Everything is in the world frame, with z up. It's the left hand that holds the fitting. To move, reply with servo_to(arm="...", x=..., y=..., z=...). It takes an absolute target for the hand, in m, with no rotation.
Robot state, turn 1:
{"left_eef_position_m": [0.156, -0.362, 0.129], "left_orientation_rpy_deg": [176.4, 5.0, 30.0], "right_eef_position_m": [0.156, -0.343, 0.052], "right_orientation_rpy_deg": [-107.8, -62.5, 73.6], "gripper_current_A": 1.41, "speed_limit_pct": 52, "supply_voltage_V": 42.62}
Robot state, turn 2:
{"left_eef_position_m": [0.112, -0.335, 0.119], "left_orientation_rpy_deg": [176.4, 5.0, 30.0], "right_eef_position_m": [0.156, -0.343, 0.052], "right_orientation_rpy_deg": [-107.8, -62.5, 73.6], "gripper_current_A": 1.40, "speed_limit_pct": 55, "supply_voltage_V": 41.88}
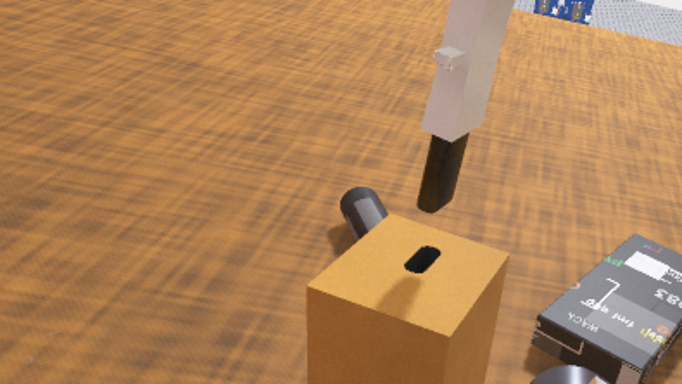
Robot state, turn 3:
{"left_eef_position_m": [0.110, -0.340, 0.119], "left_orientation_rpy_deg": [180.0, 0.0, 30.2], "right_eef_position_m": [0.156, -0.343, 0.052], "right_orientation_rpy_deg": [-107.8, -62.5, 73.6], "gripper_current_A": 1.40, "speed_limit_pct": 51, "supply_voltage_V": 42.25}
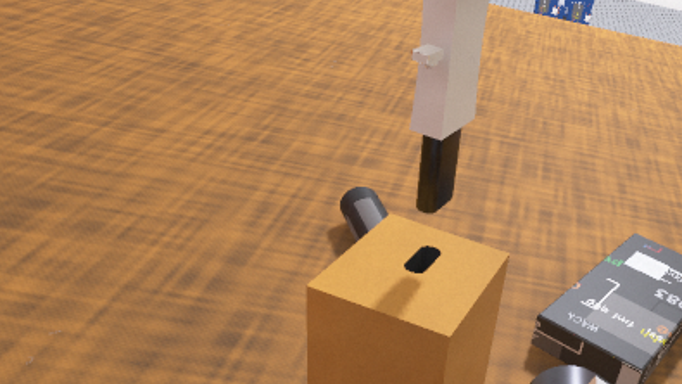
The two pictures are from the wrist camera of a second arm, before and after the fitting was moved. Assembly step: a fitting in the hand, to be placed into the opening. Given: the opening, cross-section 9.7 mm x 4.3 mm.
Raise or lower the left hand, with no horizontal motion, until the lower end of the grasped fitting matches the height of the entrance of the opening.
servo_to(arm="left", x=0.110, y=-0.340, z=0.108)
